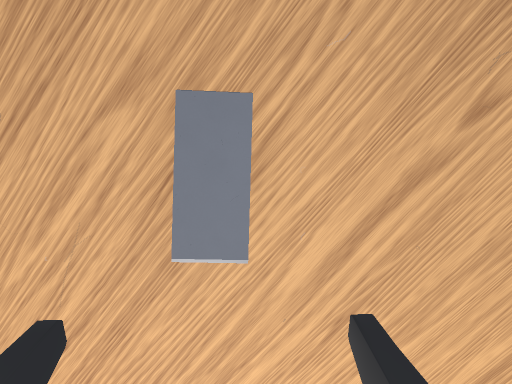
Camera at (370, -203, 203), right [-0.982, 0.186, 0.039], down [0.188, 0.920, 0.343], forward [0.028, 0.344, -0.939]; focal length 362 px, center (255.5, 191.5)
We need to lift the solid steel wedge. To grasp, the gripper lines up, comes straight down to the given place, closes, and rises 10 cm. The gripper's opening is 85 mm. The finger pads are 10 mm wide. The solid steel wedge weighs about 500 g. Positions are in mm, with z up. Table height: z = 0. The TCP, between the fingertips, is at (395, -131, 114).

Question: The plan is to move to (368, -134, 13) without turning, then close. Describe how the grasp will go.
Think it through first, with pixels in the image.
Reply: Open fingertips: (193, 189) and (344, 189)
Their height above the table: 13 mm
Way in: a finger hits the solid steel wedge at (182, 202).
Answer: A finger hits the solid steel wedge on the way in.
